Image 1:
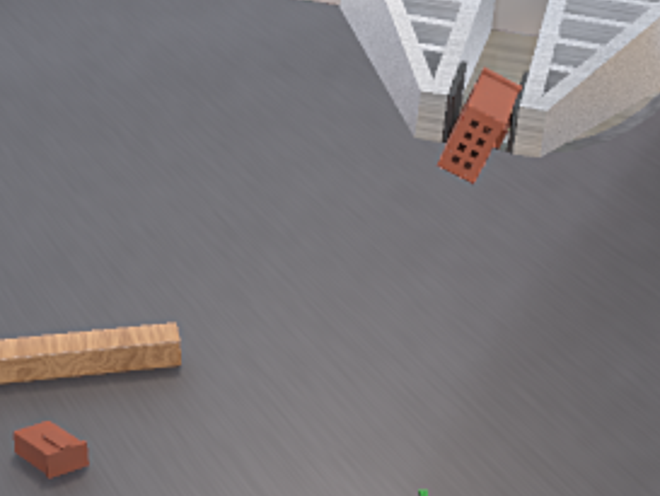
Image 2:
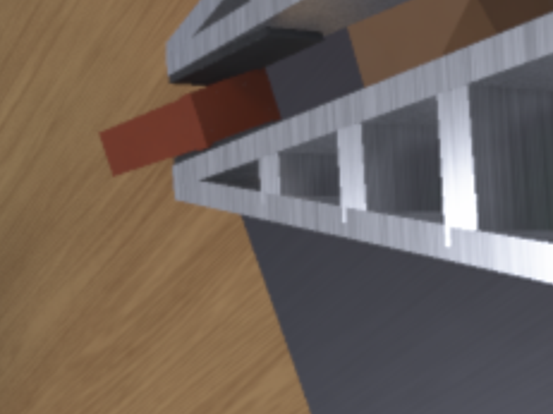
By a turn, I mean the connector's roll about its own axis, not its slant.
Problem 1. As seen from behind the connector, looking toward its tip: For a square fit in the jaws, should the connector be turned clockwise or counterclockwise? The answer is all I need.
clockwise
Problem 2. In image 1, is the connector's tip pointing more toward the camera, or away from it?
toward
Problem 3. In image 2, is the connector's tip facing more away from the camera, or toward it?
away
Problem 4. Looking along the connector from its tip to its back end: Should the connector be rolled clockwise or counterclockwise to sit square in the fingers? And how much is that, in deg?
19 degrees counterclockwise
